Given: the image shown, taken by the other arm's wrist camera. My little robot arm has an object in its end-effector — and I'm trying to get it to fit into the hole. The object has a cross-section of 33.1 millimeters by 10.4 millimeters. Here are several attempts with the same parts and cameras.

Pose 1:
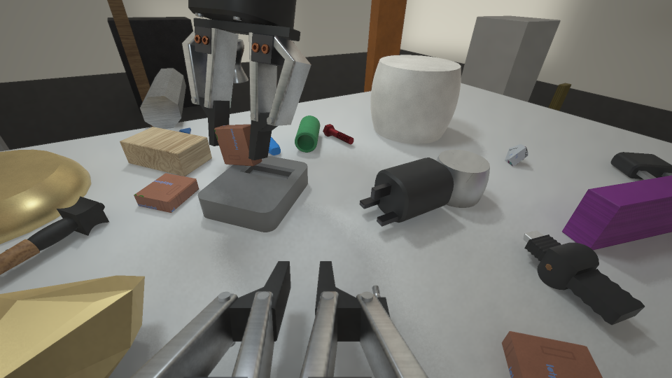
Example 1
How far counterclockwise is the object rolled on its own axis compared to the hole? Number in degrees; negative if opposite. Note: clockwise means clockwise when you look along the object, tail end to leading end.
-12.8

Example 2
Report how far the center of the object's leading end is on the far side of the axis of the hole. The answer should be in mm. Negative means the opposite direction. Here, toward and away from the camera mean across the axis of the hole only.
8.6

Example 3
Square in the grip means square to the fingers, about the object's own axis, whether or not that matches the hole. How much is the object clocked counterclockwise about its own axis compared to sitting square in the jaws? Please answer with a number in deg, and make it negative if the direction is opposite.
-0.4

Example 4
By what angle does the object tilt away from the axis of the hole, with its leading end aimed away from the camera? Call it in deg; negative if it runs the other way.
-13.4

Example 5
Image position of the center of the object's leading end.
[243, 163]

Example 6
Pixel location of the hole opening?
[267, 170]

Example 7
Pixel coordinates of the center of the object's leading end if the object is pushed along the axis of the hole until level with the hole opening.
[244, 168]

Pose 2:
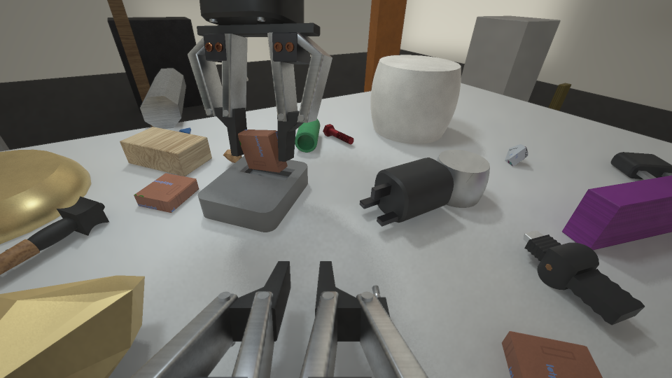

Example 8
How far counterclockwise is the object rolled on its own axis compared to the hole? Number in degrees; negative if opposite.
-13.1

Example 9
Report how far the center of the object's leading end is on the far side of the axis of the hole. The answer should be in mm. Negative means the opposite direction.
-2.7

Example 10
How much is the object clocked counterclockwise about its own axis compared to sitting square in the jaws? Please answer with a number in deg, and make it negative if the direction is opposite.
-13.0

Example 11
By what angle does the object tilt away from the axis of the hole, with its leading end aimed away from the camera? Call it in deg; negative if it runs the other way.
-6.7

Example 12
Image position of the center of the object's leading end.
[268, 168]

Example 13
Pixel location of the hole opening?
[267, 170]

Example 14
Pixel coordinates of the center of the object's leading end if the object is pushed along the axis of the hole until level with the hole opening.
[268, 172]

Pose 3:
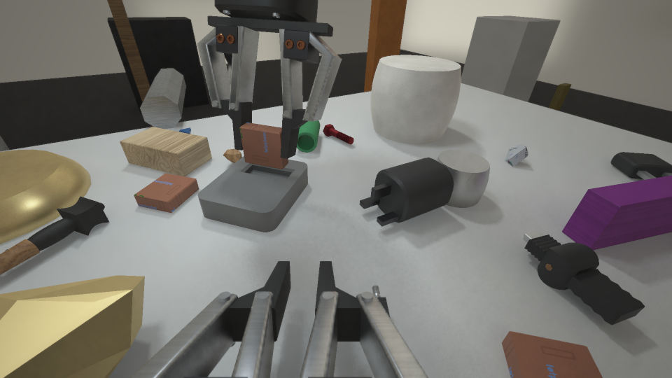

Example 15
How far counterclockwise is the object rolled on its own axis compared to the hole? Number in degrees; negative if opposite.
0.0

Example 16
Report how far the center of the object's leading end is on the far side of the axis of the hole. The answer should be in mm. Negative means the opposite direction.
0.0

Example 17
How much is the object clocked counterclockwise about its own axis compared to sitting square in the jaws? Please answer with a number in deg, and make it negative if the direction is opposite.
0.0

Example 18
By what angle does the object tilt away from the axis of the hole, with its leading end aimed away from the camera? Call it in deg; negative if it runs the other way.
0.0

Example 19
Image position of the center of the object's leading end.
[266, 163]

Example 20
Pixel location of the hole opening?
[267, 170]

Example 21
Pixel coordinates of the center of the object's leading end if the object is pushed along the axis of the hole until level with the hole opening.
[267, 170]

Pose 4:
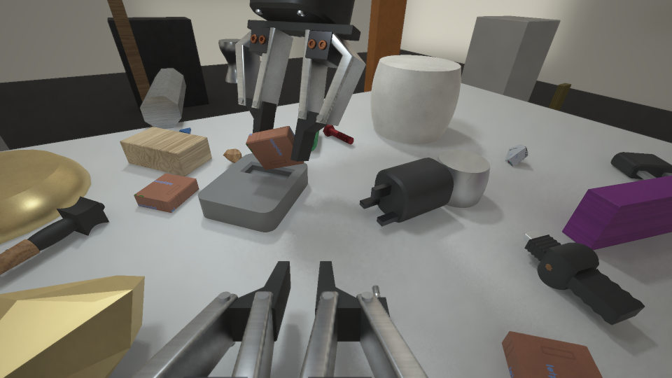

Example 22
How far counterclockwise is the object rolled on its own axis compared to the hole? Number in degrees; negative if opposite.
9.9

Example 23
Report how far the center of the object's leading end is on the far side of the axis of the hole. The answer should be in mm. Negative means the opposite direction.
-6.6

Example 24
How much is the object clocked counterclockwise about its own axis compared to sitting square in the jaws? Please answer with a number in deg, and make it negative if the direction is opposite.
25.3

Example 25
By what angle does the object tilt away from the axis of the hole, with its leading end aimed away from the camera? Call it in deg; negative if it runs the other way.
13.0

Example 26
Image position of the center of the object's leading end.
[285, 162]

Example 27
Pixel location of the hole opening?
[267, 170]

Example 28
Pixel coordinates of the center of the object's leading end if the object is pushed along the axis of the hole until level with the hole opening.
[286, 173]

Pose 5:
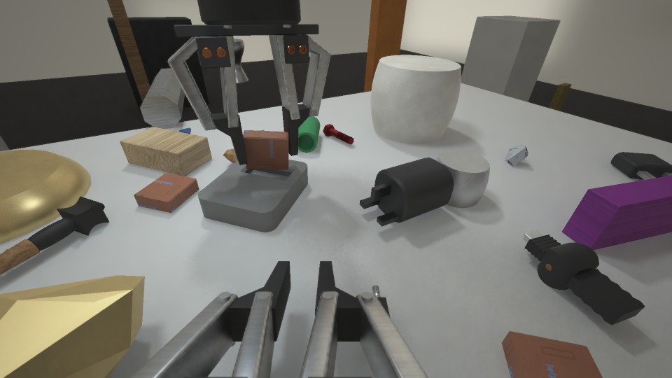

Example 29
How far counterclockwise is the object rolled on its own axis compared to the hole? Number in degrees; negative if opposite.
23.2

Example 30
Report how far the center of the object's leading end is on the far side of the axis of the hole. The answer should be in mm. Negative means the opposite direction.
2.4

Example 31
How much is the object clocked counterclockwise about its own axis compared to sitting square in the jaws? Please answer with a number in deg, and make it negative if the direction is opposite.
-18.9

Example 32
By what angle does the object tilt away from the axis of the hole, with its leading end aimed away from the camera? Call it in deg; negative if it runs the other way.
10.6

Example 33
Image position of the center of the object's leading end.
[268, 165]

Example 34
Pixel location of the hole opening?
[267, 170]

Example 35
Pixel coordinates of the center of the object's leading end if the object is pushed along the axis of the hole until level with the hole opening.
[268, 169]

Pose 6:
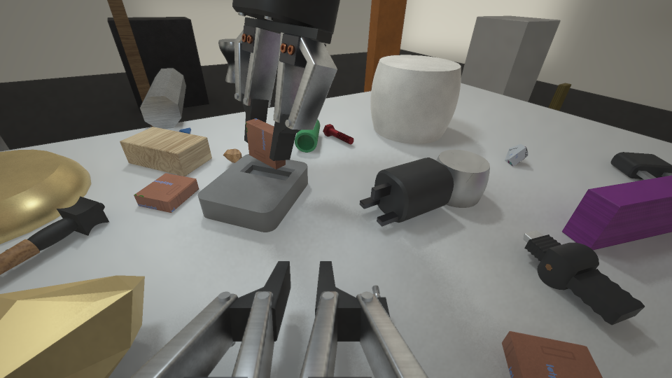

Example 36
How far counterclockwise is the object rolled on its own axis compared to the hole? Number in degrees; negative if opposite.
-21.5

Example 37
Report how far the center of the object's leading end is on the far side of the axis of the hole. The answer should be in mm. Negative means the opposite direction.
7.7

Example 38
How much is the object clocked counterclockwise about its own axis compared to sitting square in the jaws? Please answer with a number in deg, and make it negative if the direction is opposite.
9.6

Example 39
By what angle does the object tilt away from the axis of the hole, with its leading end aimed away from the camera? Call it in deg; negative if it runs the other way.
1.0

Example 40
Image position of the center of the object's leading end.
[267, 160]

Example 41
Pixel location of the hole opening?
[267, 170]

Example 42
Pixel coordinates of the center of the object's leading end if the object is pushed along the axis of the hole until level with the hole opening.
[267, 165]

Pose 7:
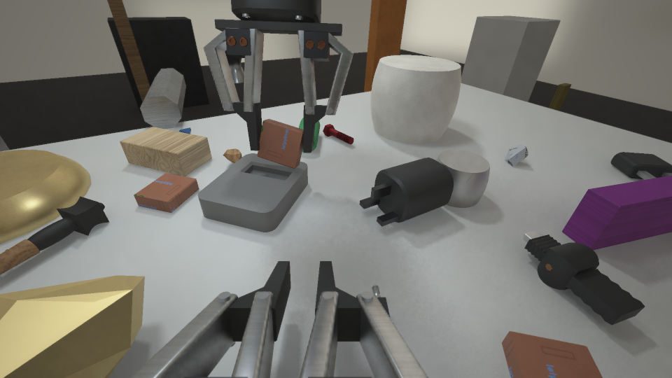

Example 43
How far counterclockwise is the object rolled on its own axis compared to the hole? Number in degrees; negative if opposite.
3.1

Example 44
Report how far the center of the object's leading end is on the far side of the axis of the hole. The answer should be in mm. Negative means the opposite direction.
4.2

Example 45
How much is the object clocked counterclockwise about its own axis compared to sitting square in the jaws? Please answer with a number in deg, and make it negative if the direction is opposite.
-10.6

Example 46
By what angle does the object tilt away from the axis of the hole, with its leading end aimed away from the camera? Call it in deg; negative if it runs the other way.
-7.7

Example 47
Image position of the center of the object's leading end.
[278, 161]

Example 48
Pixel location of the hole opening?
[267, 170]

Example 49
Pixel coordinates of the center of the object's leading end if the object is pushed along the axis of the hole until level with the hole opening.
[278, 167]
